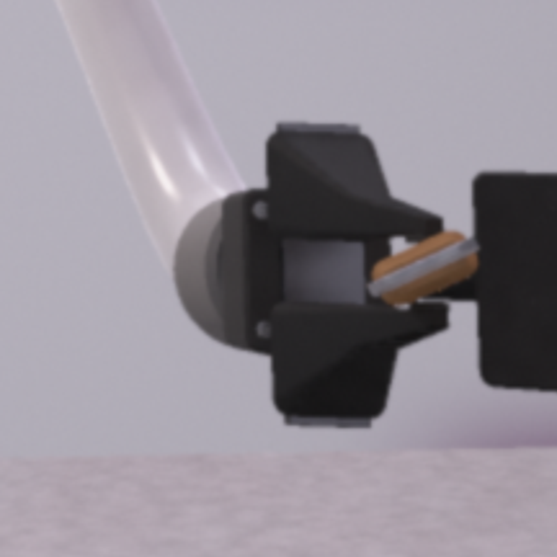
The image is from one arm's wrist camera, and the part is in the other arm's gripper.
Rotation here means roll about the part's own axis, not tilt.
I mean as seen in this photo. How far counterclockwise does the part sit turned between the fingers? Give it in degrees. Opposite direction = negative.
26
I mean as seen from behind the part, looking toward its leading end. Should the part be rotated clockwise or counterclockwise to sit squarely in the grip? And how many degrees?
26° counterclockwise
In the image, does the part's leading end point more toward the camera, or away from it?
toward
